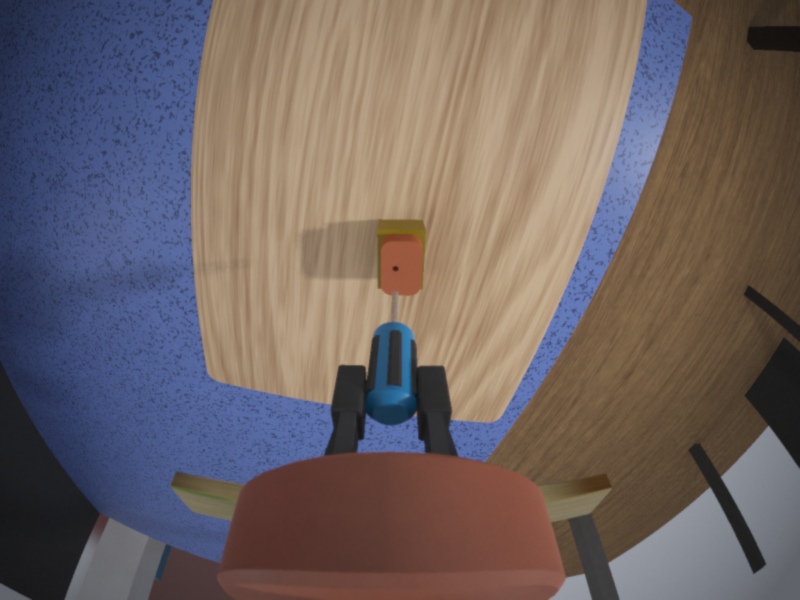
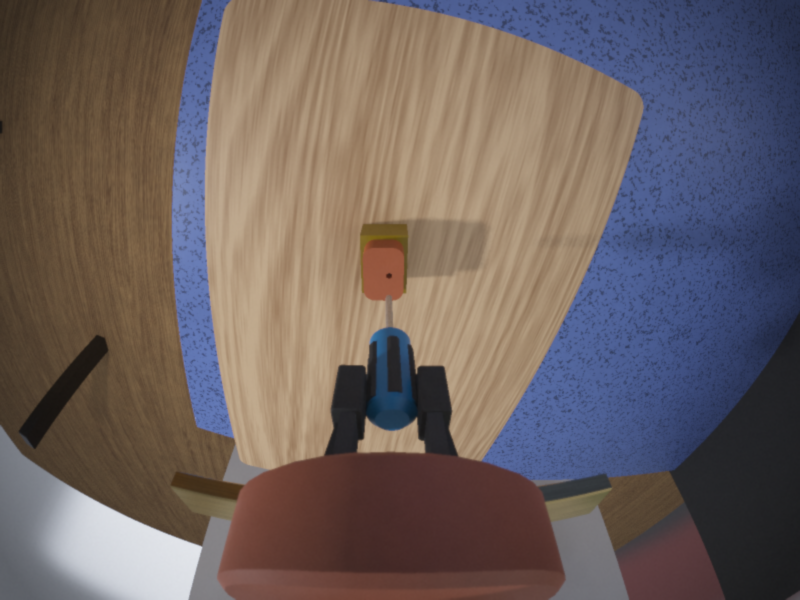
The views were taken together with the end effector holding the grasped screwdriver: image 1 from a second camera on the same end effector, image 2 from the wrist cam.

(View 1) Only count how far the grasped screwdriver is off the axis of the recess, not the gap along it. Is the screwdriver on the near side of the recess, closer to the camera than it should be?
No
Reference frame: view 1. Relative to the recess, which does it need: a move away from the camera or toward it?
toward
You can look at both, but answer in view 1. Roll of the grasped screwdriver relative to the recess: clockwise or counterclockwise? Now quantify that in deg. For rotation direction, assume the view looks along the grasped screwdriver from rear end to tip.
Hard to tell from this view: probably between 46 degrees clockwise and 2 degrees clockwise. A closer look or another angle would help.
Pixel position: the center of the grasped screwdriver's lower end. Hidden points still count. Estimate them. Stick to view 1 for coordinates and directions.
(395, 293)
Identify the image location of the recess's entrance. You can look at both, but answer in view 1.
(395, 268)
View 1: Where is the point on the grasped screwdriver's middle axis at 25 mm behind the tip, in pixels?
(394, 319)
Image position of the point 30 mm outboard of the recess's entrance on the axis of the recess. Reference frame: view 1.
(395, 293)
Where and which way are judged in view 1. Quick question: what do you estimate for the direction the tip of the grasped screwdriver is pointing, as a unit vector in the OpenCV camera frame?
[0.01, -0.50, 0.87]
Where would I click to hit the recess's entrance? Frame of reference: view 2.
(389, 276)
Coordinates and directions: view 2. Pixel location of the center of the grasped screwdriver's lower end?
(388, 297)
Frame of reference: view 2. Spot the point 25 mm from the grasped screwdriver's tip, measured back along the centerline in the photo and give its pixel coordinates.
(389, 324)
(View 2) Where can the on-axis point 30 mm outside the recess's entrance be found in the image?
(388, 302)
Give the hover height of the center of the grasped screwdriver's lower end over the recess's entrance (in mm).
27
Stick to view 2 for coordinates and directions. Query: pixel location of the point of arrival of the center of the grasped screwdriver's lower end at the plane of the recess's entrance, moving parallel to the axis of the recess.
(389, 273)
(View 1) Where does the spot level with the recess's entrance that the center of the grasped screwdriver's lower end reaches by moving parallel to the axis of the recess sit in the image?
(395, 271)
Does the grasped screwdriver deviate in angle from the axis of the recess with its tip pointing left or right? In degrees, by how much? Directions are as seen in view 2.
1 degree left
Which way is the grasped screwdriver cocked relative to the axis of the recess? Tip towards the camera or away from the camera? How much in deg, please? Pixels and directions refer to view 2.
1 degree away
